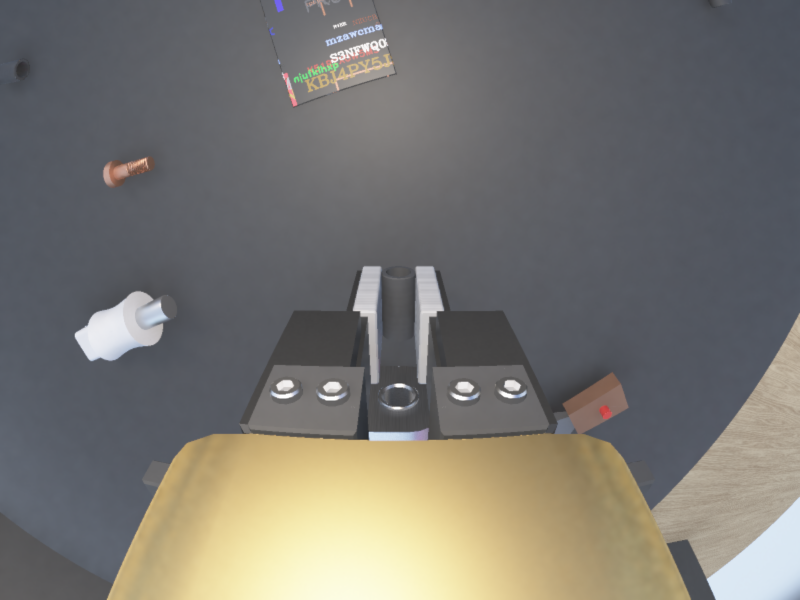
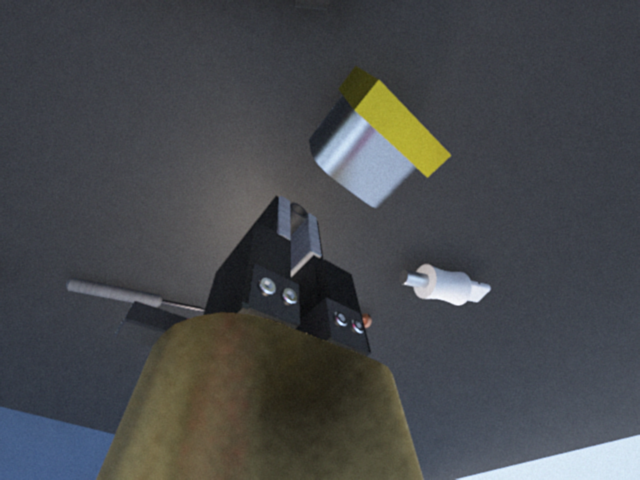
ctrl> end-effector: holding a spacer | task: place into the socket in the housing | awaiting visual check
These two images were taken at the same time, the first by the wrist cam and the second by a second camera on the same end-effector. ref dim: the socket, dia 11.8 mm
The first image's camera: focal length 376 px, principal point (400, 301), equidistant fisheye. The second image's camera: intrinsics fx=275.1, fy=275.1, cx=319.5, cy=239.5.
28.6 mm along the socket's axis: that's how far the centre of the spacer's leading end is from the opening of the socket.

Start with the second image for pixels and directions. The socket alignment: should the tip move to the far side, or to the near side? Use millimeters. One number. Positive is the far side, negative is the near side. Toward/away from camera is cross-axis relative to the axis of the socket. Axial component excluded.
0.0
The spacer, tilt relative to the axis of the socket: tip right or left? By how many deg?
0°
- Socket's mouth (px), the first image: (398, 394)
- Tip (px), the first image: (398, 332)
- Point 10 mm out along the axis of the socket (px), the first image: (398, 374)
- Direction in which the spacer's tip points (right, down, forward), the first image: [0.00, 0.90, 0.44]
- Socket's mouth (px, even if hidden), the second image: (334, 169)
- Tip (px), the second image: (299, 210)
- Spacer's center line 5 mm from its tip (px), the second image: (294, 216)
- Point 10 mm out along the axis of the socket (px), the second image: (321, 184)
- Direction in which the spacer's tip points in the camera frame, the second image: [0.63, -0.65, -0.44]
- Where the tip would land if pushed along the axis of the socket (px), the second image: (334, 169)
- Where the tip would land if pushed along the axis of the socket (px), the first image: (398, 394)
